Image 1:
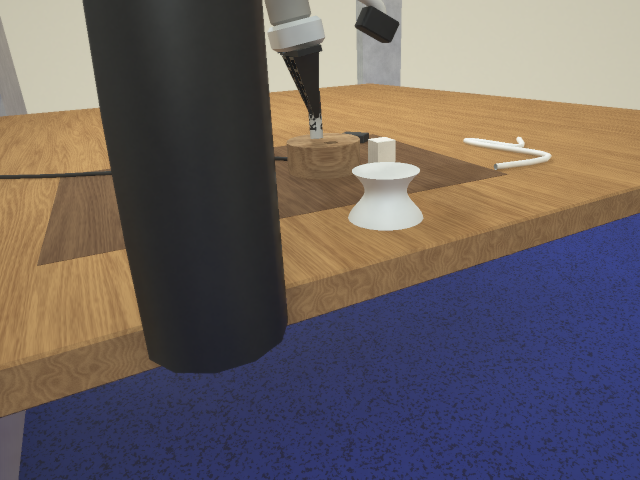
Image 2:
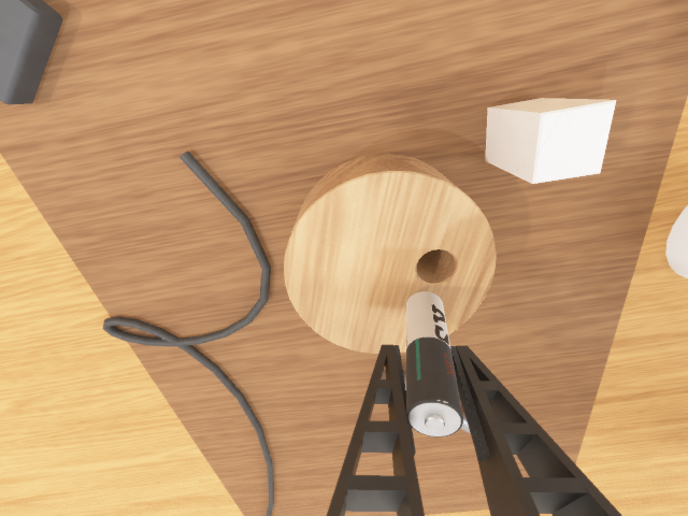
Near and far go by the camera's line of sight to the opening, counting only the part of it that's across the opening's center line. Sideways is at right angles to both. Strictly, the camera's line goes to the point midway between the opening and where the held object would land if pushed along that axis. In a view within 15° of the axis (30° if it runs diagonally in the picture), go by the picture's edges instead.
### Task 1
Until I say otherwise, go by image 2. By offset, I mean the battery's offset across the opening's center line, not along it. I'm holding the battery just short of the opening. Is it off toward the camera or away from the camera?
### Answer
It's off away from the camera.
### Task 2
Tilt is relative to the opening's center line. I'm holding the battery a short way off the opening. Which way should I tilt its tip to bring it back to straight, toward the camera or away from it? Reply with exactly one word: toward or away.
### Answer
toward
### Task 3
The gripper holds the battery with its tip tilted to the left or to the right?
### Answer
The tip is tilted to the right.
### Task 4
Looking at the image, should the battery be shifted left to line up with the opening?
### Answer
No
